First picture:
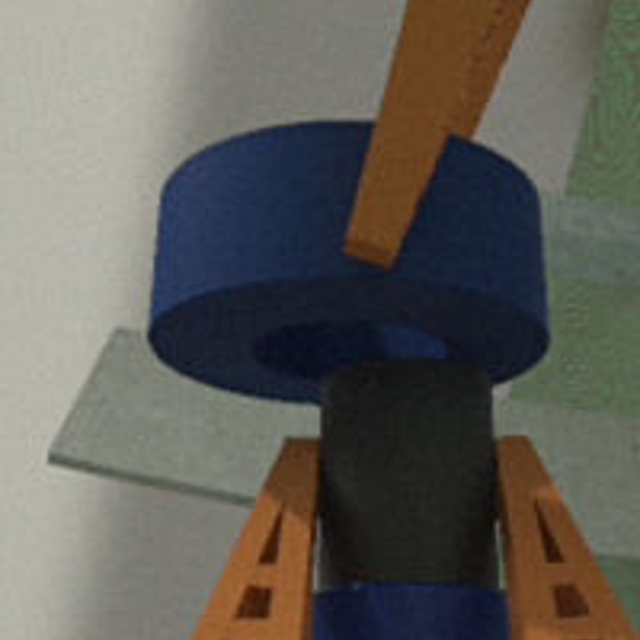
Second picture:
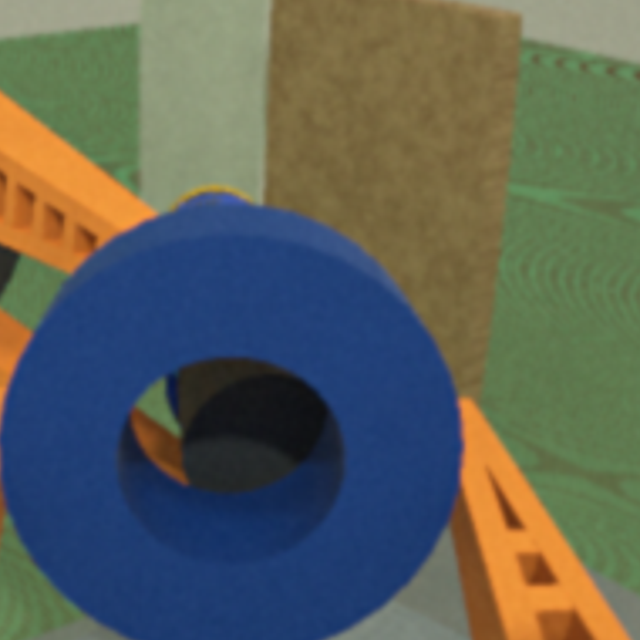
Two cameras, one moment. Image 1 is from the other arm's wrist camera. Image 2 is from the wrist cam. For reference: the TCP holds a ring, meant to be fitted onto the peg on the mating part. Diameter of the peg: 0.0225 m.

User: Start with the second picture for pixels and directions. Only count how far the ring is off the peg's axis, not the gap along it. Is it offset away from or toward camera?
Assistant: Toward

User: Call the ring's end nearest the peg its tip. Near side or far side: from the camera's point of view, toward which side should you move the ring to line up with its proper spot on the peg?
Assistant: Far side

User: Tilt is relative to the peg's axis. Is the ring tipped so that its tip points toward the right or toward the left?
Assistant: Its tip points toward the right.

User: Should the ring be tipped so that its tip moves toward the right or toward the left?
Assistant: Its tip should move toward the left.

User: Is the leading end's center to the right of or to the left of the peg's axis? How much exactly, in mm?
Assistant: left, 3.5 mm

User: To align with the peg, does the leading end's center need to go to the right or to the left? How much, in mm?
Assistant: right, 3.5 mm

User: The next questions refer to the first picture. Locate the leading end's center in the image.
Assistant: [348, 354]

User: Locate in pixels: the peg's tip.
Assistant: [406, 387]

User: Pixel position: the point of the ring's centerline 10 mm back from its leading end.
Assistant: [349, 281]

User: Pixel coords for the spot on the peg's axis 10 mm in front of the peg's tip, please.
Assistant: [405, 317]

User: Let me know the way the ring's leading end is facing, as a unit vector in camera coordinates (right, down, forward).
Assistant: [0.00, 0.90, -0.45]

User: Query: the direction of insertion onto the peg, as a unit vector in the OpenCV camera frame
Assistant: [0.00, 0.87, -0.49]

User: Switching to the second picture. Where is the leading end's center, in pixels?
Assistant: [229, 403]

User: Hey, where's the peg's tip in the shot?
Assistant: [268, 455]

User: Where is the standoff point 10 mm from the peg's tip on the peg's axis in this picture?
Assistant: [277, 487]

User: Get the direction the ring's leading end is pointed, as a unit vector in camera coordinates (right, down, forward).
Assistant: [0.01, -0.11, 0.99]

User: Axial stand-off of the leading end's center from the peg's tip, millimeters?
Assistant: 2.2 mm

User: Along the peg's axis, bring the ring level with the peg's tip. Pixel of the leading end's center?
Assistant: [228, 397]

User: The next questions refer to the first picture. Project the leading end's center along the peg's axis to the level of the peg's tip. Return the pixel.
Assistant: [348, 370]
